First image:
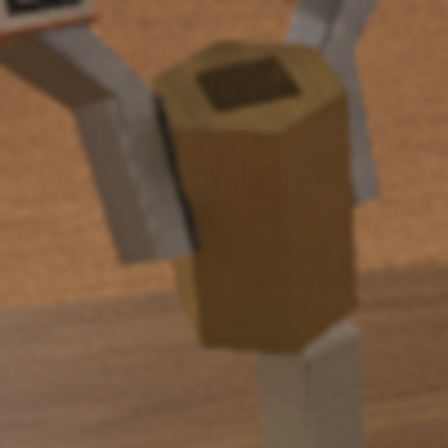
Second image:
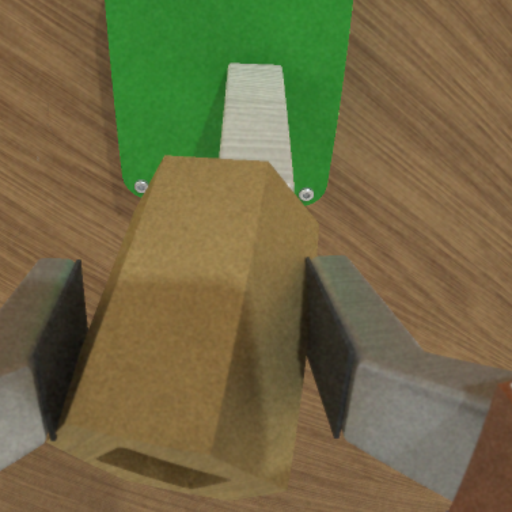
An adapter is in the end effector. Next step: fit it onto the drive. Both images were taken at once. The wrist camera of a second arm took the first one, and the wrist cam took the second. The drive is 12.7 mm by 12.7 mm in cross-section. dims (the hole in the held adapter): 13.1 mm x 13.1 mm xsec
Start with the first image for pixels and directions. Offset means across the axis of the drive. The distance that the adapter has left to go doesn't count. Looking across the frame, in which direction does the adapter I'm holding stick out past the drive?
To the left.
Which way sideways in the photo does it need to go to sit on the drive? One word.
right
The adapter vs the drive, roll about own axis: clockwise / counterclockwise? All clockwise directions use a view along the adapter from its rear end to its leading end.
clockwise
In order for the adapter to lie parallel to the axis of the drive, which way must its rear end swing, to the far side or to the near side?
far side
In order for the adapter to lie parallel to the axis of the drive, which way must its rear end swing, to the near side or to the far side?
far side
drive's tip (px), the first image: x=306, y=322
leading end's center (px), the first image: x=266, y=302
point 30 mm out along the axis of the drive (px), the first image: x=294, y=147
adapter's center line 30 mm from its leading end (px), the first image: x=252, y=141
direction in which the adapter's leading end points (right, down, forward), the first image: [0.10, 0.75, 0.65]
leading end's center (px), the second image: x=224, y=216
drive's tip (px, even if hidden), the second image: x=253, y=219
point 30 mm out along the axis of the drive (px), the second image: x=248, y=376
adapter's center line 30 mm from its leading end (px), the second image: x=179, y=397
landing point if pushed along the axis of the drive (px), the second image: x=225, y=199
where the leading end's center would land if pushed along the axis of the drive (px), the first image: x=268, y=325
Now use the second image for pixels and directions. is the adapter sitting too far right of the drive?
no
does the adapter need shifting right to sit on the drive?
yes
